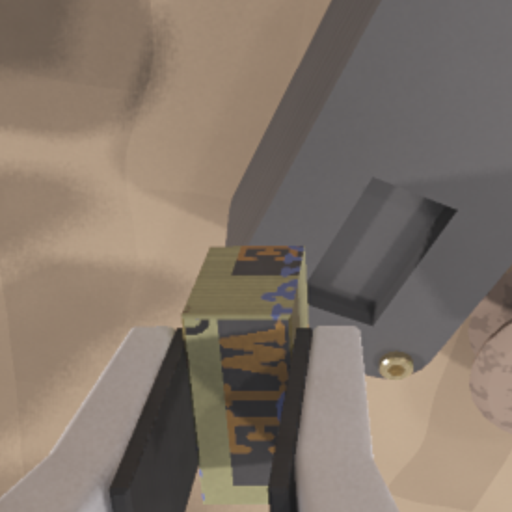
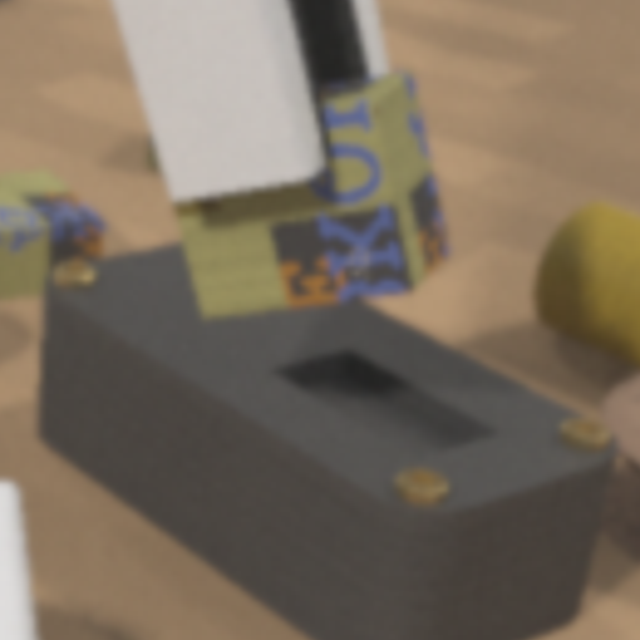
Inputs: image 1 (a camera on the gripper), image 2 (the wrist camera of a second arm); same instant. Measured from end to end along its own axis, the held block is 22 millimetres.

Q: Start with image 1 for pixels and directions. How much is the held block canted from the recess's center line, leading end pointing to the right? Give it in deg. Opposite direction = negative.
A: +3
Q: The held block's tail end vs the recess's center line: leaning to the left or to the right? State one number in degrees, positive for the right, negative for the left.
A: -3
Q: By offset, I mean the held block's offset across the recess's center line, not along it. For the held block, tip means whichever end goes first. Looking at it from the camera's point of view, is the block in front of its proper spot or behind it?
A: front
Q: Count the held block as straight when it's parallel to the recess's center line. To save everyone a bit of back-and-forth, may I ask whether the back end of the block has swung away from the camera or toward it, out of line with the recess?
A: Toward
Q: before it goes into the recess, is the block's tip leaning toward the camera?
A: no
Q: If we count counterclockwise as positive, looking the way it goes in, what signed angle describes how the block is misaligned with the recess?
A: 27°
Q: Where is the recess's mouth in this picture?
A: (372, 257)
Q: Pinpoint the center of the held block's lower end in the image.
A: (264, 334)
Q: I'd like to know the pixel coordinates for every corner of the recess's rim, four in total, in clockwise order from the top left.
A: (372, 176), (458, 210), (372, 326), (294, 300)
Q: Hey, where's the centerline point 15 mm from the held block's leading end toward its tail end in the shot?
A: (251, 387)
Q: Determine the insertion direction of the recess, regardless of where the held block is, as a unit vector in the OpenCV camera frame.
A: [-0.02, -0.77, 0.63]
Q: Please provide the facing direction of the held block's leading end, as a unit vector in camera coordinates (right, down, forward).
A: [0.00, -0.49, 0.87]
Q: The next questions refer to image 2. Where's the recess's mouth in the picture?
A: (381, 400)
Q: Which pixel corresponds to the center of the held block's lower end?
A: (326, 288)
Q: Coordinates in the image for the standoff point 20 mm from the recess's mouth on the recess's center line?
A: (404, 256)
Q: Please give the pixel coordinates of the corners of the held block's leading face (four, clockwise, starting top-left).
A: (203, 320), (246, 283), (451, 255), (415, 293)
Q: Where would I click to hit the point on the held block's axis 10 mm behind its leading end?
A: (306, 207)
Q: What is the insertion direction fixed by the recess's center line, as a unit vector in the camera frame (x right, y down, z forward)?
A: [-0.05, 0.85, 0.53]
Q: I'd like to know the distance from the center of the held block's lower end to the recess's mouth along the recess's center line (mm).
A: 20.0
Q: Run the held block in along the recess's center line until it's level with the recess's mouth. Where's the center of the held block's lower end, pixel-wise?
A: (305, 437)
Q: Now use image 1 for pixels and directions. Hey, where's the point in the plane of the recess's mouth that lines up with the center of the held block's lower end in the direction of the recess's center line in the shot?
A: (270, 238)
